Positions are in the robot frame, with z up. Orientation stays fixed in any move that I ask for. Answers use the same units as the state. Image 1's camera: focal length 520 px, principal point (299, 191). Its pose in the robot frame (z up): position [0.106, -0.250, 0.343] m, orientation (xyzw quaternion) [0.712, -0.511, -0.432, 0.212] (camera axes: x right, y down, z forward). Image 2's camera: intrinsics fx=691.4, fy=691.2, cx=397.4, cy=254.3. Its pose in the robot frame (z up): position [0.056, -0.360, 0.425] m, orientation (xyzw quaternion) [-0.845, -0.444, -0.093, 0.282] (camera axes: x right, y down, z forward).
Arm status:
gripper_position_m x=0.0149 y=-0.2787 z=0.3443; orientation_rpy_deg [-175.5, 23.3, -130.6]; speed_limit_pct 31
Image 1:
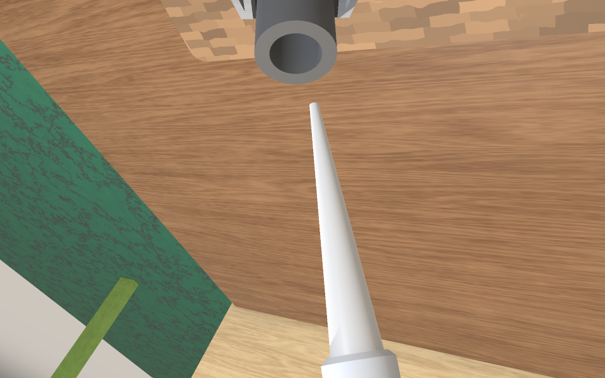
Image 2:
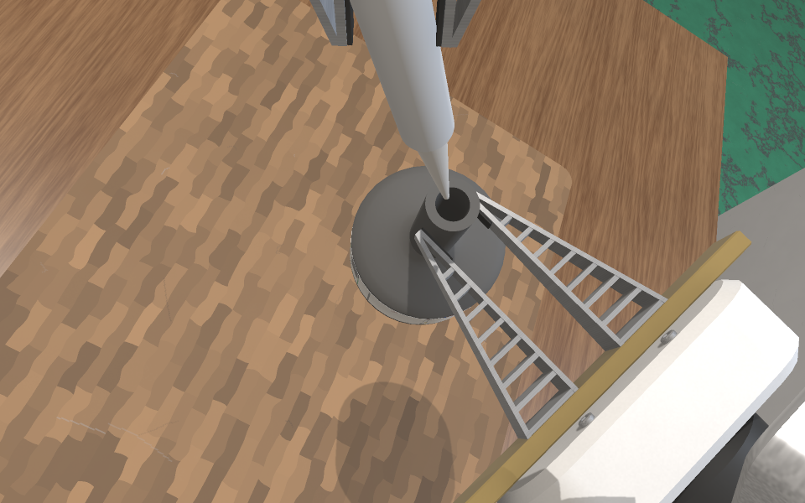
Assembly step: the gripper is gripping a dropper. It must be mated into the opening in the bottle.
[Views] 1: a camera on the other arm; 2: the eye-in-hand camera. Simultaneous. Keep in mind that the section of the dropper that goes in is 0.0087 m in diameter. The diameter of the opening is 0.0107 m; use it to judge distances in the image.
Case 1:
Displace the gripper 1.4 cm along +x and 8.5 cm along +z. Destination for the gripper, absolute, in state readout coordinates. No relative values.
x=0.0289 y=-0.2787 z=0.4293
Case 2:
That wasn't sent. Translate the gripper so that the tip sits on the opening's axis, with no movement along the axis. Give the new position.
x=0.0165 y=-0.2755 z=0.3458
